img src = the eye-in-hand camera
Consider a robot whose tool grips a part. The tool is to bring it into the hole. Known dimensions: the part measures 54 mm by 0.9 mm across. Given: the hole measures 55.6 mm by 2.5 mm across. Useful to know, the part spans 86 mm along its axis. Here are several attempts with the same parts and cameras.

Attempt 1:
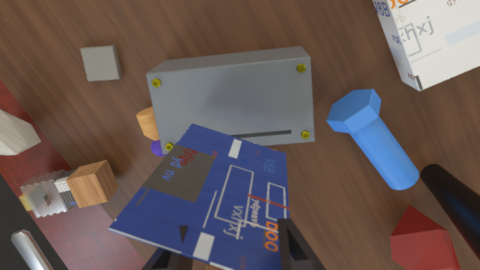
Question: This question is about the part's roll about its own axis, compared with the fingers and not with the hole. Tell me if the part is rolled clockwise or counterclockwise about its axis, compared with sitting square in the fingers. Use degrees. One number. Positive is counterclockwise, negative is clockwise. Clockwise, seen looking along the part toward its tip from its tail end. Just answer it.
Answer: -23

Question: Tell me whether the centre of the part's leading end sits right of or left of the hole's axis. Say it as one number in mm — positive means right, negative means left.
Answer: -2.5

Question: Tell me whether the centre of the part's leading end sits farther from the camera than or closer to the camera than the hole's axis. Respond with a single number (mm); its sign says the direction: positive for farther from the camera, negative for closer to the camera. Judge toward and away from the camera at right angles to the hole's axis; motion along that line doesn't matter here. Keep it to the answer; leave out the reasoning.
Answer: -2.4
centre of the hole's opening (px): [243, 136]
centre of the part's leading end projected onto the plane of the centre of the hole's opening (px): [239, 131]

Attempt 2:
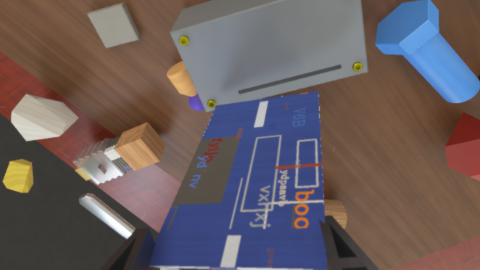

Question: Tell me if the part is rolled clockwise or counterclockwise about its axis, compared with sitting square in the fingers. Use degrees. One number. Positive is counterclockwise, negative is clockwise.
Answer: 9

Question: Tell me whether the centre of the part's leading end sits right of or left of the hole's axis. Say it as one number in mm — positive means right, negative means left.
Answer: -13.8

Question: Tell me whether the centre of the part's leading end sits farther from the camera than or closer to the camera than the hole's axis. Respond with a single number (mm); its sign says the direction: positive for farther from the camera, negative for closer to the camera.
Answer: 3.4
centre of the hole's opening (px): [288, 79]
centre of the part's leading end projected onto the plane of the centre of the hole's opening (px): [264, 89]

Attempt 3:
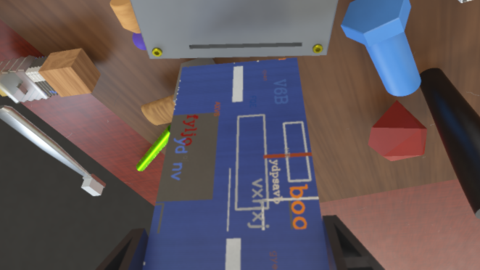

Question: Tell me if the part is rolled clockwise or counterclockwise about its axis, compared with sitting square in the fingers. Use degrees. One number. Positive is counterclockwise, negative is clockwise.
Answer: 0

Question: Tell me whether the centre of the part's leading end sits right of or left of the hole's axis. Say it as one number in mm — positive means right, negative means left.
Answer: -3.2

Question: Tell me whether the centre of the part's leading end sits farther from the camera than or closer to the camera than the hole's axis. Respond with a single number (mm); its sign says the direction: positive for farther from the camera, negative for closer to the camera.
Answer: 1.1
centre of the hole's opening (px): [245, 45]
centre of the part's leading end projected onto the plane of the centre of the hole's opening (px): [239, 47]

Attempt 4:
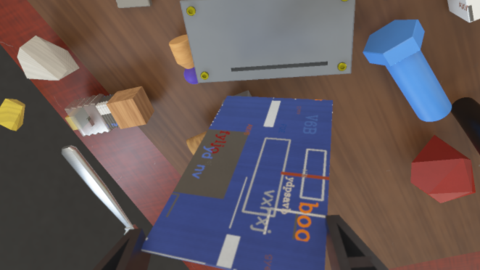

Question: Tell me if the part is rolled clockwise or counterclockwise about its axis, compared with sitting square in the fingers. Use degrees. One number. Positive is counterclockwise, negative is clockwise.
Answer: 0

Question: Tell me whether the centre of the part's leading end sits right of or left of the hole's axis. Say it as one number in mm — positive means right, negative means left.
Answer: -0.6

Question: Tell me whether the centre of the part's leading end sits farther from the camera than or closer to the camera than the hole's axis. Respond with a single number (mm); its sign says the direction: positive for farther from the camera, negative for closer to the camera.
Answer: 4.5
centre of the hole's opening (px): [278, 66]
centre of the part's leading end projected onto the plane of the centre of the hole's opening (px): [277, 73]

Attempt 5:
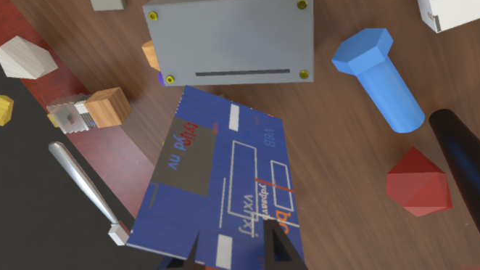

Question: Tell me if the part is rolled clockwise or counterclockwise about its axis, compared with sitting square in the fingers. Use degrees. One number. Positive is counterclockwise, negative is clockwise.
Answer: -30

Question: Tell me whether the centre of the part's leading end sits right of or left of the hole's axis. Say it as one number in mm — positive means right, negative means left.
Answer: 2.2

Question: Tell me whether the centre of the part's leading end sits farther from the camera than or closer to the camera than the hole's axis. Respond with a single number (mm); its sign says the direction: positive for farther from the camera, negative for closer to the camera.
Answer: 5.5
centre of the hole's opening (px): [241, 72]
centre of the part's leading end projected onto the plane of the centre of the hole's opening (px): [242, 81]
